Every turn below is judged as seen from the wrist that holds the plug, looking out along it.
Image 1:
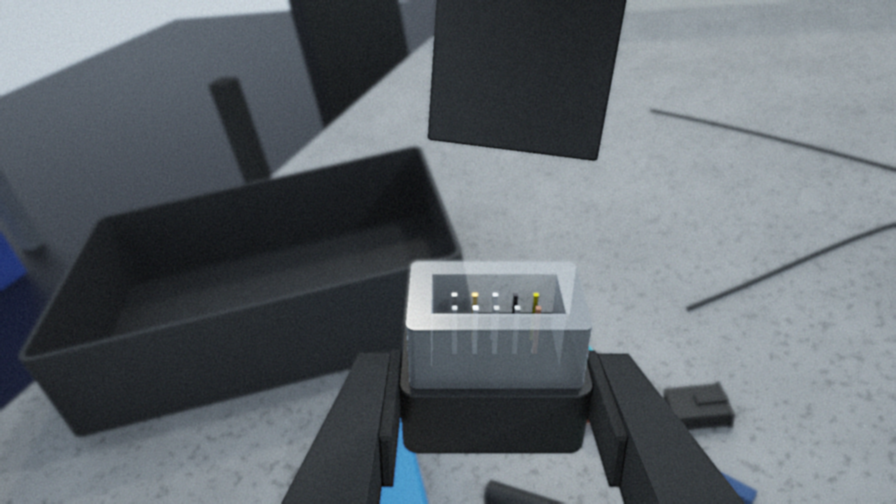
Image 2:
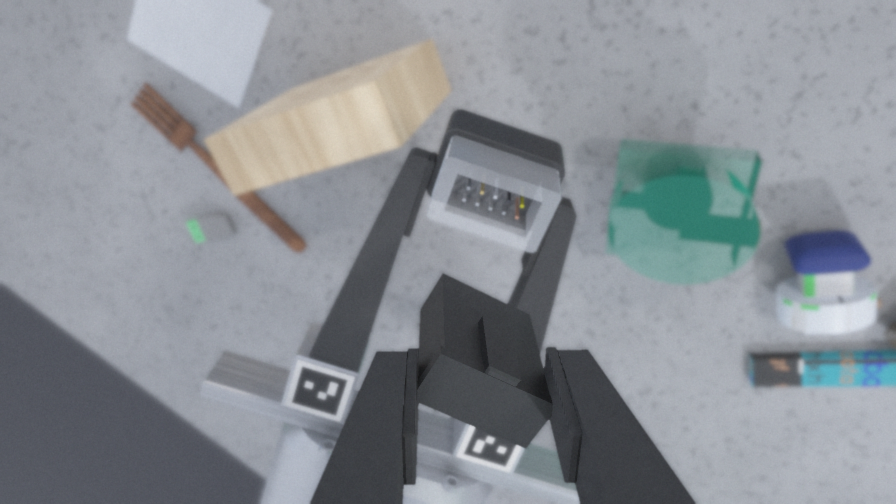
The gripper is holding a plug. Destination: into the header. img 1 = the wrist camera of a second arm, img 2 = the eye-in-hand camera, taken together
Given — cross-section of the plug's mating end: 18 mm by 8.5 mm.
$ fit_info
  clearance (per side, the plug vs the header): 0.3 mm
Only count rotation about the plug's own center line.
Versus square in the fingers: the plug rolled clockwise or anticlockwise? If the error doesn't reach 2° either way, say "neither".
Clockwise
